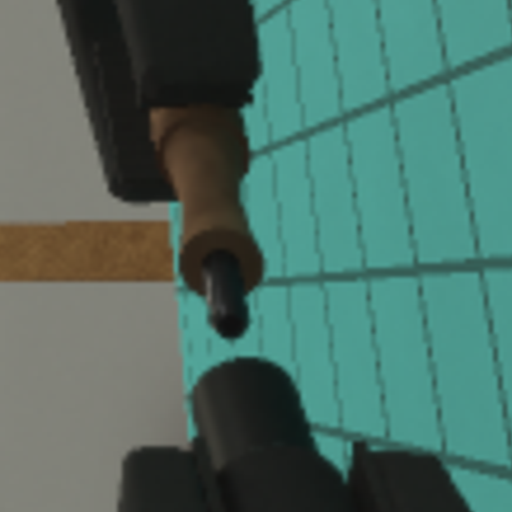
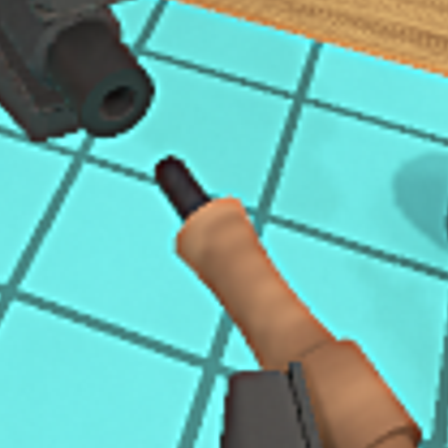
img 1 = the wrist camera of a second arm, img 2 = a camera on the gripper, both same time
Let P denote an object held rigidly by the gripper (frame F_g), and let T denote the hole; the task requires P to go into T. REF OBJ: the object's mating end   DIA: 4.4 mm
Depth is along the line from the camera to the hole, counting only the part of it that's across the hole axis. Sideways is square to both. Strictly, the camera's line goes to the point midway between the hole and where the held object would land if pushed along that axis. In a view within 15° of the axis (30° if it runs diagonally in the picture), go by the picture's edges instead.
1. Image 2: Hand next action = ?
Tilt the object's rear end 8° towards the camera, pivoting on its tip. Shift the object 1.8 mm towards the camera. Then push it straight in.
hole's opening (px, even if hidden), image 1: (243, 400)
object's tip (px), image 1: (231, 327)
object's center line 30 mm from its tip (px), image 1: (204, 160)
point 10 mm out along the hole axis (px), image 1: (220, 325)
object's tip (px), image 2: (164, 165)
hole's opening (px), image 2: (118, 103)
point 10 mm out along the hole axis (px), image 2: (155, 154)
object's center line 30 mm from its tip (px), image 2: (309, 372)
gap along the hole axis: 10.8 mm
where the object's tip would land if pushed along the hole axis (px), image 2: (124, 110)
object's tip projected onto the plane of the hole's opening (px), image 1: (256, 408)
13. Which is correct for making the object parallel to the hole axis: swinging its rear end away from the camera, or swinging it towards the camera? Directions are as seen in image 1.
towards
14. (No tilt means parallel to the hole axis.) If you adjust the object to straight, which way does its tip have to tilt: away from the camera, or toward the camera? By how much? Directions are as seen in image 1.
Away from the camera, 5 degrees
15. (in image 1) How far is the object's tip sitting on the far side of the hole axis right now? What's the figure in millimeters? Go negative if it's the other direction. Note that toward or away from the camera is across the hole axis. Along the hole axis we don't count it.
1.5
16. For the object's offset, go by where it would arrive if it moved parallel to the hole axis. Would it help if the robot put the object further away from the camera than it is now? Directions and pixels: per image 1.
No
